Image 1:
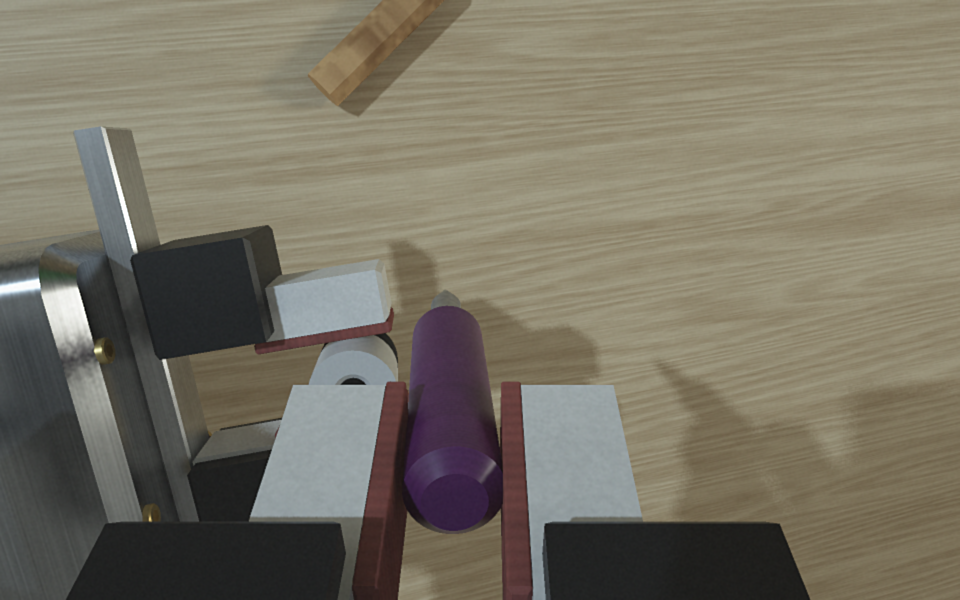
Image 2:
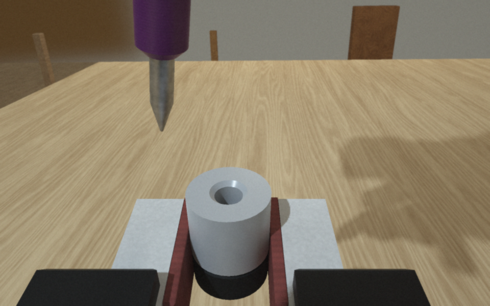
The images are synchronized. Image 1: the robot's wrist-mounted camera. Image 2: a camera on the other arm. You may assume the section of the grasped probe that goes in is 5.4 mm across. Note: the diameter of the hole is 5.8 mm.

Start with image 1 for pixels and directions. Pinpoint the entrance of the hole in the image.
(353, 393)
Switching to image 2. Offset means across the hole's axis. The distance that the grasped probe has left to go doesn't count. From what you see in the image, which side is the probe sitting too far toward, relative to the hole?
The left
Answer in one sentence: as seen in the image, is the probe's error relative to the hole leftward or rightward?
Its error is leftward.
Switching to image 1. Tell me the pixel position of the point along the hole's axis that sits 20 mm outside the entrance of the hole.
(345, 432)
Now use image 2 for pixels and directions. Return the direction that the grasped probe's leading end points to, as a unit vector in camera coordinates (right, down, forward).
[-0.14, 0.79, 0.60]
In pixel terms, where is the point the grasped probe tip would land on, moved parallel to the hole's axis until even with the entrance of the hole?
(162, 138)
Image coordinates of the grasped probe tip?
(161, 130)
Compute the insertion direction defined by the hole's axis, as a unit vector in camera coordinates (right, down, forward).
[0.00, 0.84, 0.55]
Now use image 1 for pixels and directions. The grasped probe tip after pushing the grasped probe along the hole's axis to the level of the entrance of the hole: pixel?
(444, 289)
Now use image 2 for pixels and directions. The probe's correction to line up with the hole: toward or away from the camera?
Toward
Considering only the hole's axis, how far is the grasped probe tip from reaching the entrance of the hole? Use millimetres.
2.2 mm
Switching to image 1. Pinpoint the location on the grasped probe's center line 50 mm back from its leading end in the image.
(451, 427)
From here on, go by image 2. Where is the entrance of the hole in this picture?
(228, 191)
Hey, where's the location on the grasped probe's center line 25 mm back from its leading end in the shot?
(162, 30)
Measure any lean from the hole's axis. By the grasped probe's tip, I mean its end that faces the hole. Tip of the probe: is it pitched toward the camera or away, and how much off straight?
Away, 6°
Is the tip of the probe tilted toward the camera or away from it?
away
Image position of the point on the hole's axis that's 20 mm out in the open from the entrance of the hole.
(225, 101)
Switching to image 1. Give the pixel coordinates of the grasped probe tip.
(445, 291)
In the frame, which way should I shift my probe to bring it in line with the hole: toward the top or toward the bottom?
bottom
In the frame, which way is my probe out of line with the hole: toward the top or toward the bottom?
top
